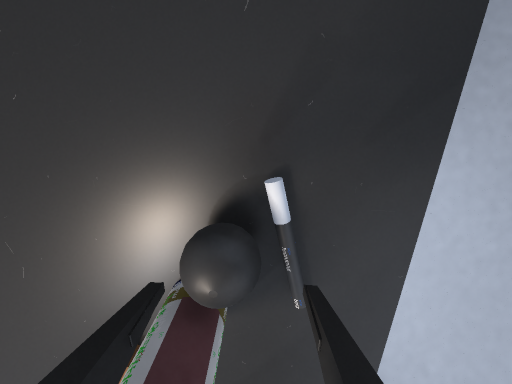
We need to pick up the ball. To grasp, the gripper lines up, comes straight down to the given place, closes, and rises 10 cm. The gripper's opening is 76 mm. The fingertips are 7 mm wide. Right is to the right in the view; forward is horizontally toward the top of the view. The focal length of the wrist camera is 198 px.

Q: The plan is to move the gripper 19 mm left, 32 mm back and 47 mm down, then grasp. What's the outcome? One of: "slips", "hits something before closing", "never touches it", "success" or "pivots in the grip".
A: success
